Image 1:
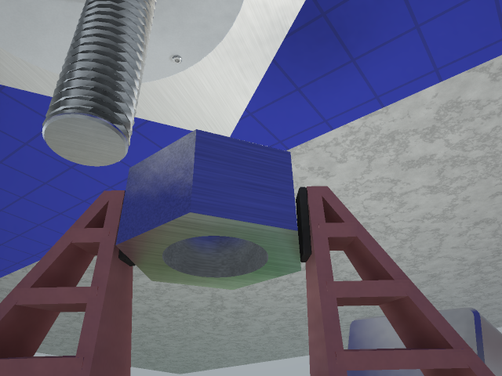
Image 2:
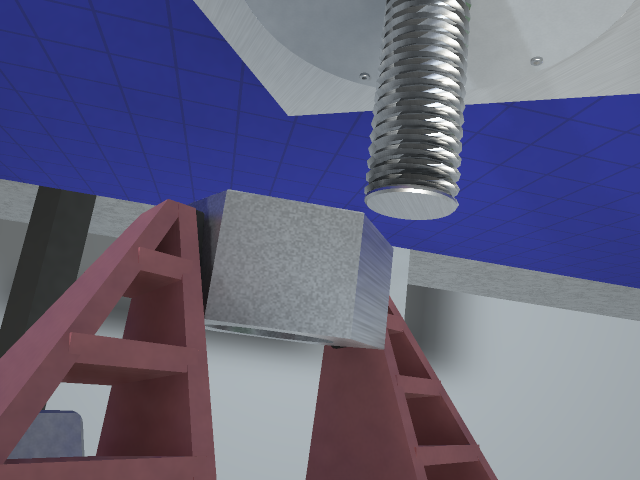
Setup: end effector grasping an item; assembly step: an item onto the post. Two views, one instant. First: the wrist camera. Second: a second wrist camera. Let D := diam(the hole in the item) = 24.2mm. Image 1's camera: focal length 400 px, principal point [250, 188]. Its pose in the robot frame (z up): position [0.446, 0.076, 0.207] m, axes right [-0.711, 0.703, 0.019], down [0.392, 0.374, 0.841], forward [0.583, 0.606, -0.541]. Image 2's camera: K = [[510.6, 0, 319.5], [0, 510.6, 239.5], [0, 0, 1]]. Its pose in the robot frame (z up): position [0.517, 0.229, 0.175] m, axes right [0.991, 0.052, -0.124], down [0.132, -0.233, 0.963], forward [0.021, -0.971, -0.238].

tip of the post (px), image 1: [85, 143]
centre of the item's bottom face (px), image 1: [218, 184]
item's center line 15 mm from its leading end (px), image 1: [216, 237]
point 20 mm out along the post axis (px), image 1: [70, 204]
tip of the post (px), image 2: [409, 206]
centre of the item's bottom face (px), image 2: [284, 229]
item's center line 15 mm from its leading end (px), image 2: [273, 305]
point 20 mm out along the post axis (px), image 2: [403, 285]
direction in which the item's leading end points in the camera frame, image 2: [0.12, -0.96, 0.24]
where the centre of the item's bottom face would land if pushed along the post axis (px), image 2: [296, 151]
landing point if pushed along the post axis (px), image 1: [219, 135]
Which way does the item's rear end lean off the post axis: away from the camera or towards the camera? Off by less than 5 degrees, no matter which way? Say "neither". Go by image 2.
neither
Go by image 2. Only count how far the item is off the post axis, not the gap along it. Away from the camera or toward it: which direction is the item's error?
Toward the camera.
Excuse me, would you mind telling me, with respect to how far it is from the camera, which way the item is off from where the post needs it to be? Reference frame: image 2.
Too near the camera
